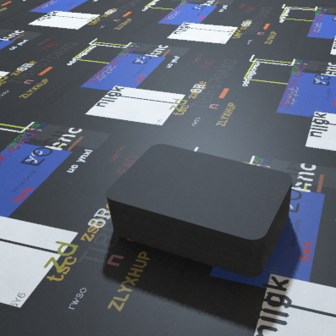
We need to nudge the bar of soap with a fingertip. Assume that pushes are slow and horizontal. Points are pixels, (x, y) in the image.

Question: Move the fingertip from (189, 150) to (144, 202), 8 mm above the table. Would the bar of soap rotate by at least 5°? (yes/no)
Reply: yes
